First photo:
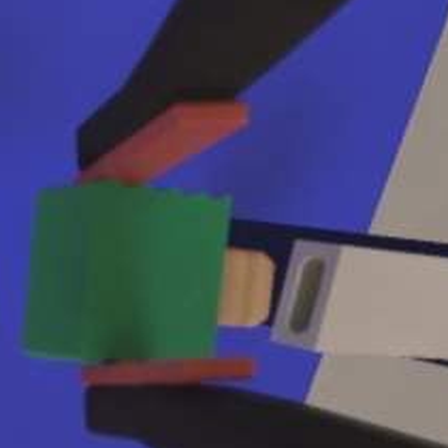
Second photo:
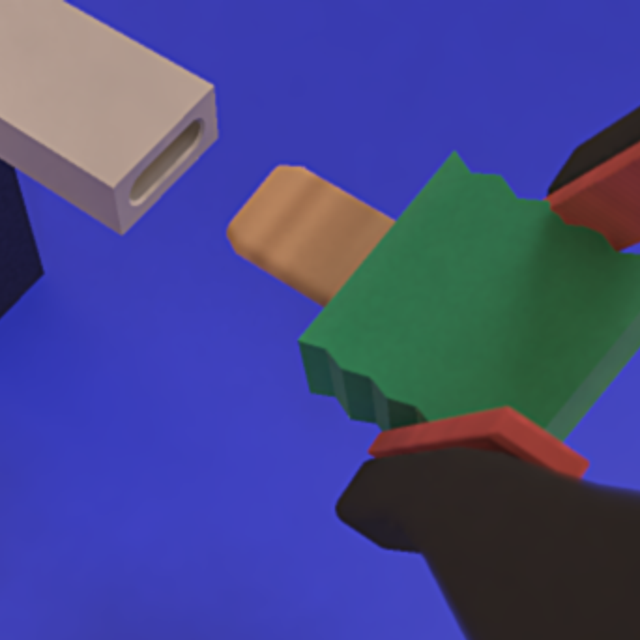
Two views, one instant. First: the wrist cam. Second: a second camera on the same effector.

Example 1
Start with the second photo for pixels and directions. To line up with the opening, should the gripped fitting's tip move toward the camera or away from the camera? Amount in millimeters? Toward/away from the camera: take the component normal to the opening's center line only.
away, 2 mm
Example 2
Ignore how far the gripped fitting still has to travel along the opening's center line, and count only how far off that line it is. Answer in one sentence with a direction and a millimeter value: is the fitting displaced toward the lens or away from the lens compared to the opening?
It is displaced 2 mm toward the lens.
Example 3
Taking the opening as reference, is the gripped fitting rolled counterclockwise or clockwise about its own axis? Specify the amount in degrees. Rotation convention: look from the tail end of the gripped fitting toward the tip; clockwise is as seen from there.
counterclockwise, 9°
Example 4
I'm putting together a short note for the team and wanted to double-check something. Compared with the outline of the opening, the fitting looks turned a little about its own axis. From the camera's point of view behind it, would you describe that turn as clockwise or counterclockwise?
Counterclockwise
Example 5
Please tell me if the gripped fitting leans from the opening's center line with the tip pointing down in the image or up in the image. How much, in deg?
0°
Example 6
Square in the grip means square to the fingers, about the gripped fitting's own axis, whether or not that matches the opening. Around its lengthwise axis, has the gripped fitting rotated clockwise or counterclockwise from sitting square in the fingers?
clockwise
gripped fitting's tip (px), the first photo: (263, 290)
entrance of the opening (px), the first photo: (304, 295)
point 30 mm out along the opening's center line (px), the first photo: (149, 280)
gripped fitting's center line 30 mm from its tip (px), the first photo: (95, 275)
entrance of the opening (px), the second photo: (167, 162)
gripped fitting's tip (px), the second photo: (254, 201)
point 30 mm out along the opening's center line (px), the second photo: (413, 309)
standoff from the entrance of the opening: 12 mm
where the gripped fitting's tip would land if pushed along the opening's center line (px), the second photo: (163, 147)
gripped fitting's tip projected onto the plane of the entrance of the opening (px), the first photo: (321, 295)
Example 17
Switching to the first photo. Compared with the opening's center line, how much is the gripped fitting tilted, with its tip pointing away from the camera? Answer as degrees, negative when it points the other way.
0
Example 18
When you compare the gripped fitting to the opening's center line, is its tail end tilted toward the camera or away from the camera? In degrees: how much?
0°
